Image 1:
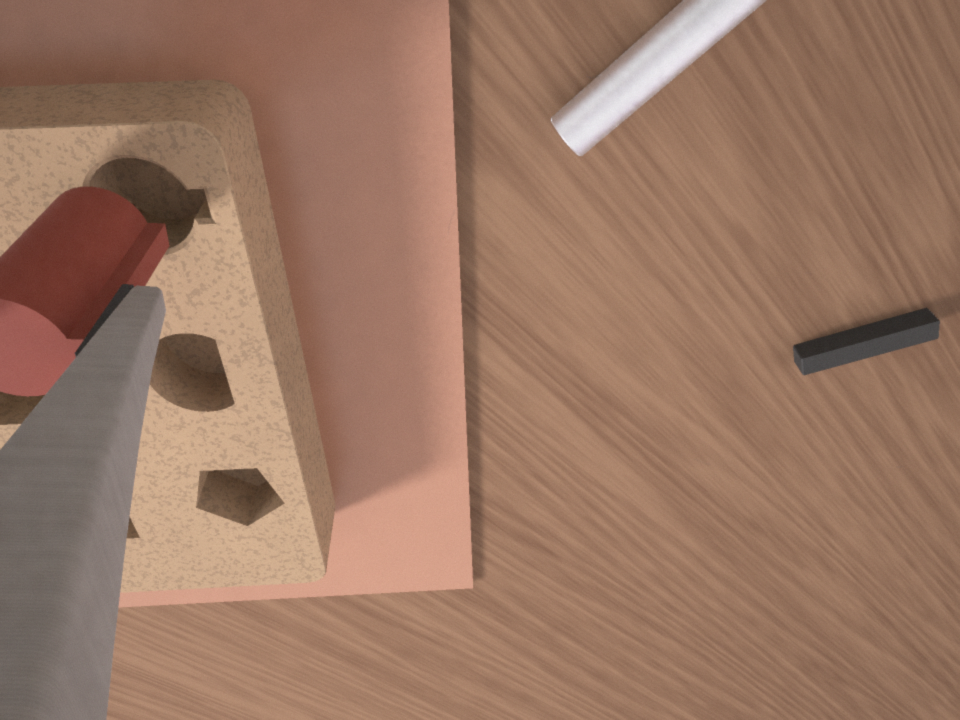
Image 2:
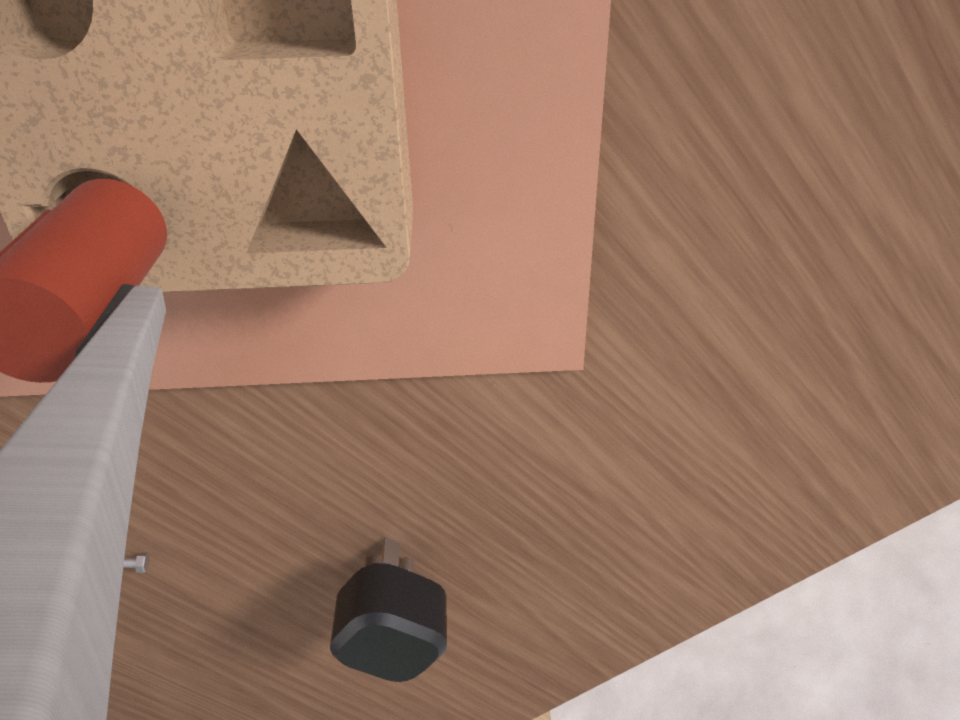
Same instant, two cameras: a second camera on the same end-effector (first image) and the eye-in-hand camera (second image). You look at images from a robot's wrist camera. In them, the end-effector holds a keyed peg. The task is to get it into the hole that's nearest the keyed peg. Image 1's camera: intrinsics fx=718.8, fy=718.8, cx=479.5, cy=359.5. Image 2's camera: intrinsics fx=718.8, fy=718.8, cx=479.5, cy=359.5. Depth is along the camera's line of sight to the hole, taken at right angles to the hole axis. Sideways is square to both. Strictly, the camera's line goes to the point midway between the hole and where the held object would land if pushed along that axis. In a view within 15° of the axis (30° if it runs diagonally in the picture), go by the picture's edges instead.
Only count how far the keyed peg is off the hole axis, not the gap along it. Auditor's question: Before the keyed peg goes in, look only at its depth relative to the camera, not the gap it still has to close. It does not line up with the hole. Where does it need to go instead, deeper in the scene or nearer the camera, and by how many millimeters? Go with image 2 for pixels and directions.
Deeper in the scene, 6.2 mm
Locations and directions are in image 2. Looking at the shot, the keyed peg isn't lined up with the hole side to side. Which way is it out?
Right
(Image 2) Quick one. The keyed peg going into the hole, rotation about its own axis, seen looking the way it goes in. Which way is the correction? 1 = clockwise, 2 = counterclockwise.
2
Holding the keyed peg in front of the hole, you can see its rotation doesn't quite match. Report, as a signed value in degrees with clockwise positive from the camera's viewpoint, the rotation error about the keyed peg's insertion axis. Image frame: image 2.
+6 degrees
